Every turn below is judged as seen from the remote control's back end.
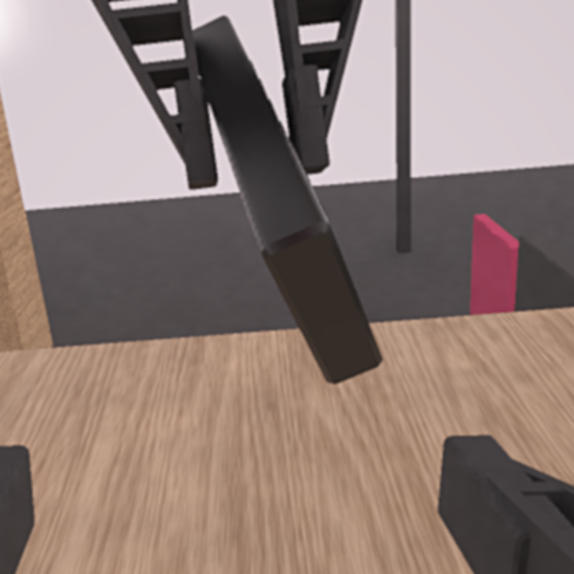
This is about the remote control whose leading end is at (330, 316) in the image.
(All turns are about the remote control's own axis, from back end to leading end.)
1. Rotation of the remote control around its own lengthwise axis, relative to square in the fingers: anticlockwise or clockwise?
Clockwise
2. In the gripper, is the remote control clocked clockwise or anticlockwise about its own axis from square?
Clockwise
